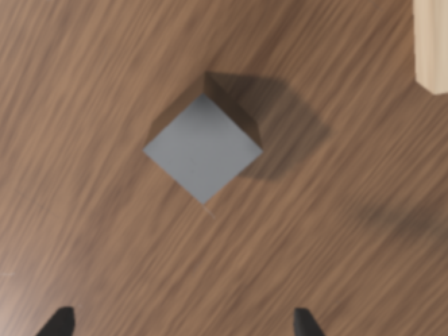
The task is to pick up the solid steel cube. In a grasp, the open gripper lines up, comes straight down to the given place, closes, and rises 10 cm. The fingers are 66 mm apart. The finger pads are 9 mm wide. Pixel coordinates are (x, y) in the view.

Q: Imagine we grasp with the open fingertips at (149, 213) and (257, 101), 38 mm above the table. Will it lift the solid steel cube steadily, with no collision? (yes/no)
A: no
